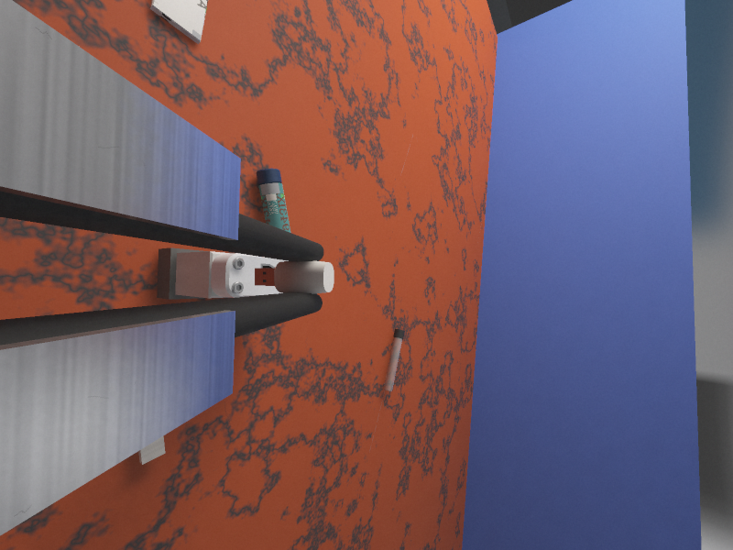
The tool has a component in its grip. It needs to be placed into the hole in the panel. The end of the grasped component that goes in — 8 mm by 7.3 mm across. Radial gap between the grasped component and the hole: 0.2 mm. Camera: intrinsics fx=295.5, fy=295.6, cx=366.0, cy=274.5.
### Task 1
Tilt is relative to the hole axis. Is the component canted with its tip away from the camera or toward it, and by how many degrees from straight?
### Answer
Tip toward the camera, 13°
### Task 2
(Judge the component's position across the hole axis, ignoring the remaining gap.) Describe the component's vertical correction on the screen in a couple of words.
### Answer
Move it up
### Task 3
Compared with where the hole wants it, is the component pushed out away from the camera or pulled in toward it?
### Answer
Pulled in
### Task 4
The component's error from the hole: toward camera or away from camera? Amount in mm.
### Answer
Toward camera, 18.4 mm.
